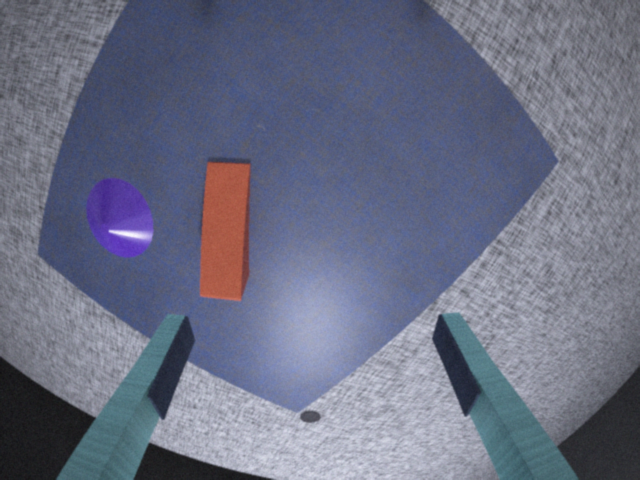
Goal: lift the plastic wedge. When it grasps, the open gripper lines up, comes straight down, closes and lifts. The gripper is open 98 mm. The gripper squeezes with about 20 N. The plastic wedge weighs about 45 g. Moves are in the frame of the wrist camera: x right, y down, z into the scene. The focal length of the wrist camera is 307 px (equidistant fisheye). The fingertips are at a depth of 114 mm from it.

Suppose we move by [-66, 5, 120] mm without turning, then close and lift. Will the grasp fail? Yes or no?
Yes

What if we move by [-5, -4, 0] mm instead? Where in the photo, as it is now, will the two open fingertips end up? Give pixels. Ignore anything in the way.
[180, 317] and [423, 317]

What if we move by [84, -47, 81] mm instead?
[371, 222] and [500, 223]

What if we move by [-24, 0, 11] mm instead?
[156, 317] and [373, 322]

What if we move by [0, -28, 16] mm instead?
[203, 257] and [424, 256]

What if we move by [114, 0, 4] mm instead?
[468, 324] and [604, 301]

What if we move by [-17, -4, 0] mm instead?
[154, 315] and [394, 318]

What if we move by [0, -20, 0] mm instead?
[189, 280] and [437, 279]

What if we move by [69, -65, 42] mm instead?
[354, 182] and [513, 189]
